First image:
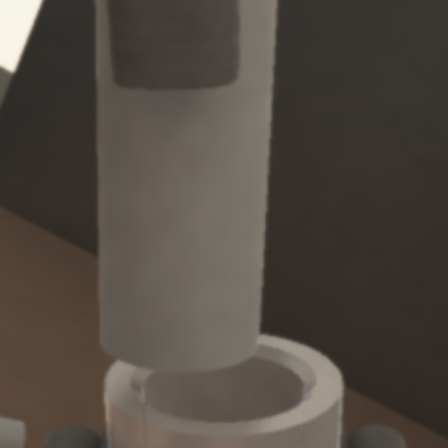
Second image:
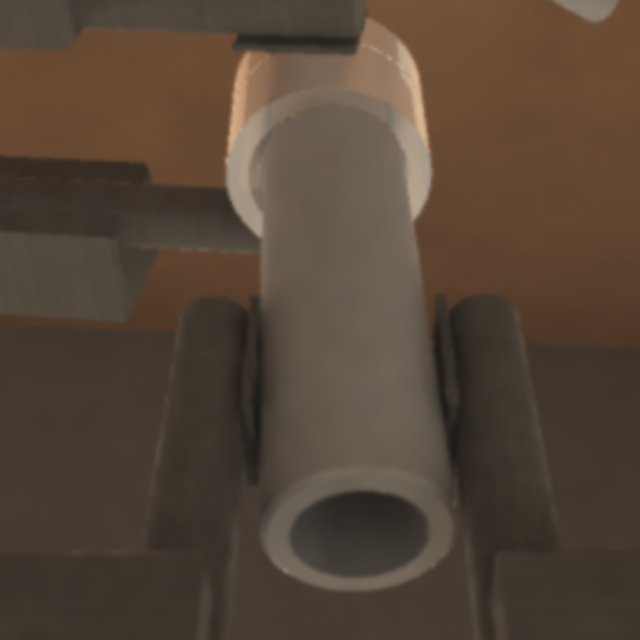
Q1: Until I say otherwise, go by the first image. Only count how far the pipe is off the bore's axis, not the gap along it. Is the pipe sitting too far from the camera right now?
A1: Yes
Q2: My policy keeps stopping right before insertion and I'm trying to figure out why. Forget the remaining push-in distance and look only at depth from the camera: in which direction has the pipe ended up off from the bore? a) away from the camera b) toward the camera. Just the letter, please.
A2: a
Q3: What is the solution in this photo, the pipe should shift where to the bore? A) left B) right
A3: B
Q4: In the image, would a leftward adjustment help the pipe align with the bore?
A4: No
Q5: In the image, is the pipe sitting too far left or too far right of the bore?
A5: Left
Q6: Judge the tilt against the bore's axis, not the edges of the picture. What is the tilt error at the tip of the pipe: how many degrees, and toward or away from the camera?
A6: 2° toward the camera
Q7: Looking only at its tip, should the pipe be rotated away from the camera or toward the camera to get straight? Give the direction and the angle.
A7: Away from the camera, 2°
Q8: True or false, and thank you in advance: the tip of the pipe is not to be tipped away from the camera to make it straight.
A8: False
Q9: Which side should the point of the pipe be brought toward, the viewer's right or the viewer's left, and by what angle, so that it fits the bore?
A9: The viewer's right, 2°
